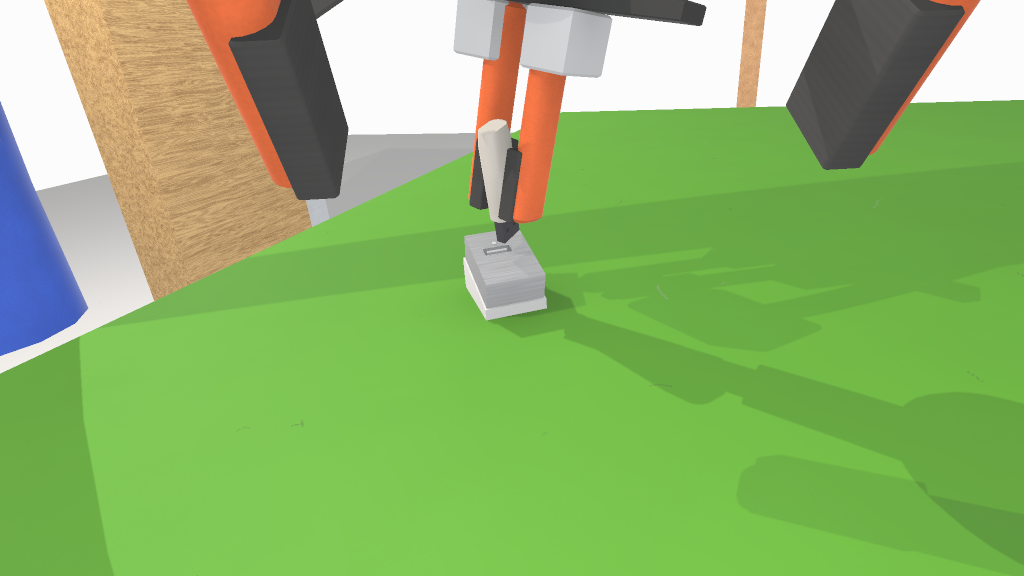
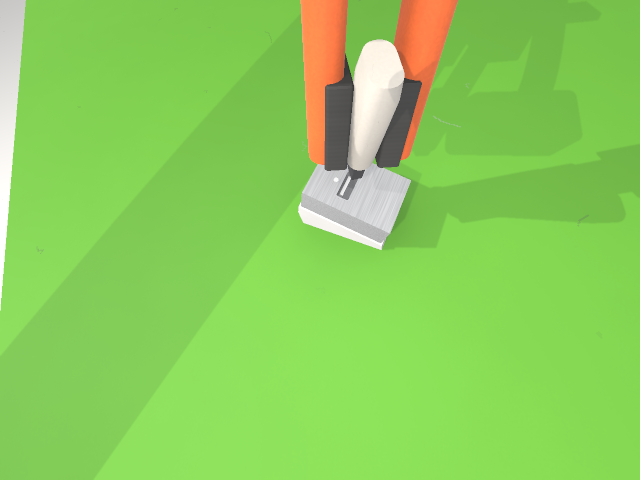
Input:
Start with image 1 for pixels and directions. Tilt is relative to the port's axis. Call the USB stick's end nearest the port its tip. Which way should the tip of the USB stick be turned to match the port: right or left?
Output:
Left
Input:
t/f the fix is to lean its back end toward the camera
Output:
false
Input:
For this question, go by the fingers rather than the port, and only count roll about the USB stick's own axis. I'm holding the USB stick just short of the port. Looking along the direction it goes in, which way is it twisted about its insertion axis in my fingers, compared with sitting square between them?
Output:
Counterclockwise
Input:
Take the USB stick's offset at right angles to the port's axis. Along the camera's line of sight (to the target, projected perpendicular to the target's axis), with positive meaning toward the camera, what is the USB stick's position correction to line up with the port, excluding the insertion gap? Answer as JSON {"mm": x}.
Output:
{"mm": 3}
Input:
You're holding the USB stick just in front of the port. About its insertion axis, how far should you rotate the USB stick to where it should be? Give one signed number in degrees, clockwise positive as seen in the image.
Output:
+38.1°
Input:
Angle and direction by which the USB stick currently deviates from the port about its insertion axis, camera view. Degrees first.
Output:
38.1° counterclockwise
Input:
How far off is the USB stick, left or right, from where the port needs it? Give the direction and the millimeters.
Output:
5 mm right
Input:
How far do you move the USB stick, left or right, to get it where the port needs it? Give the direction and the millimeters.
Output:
5 mm left
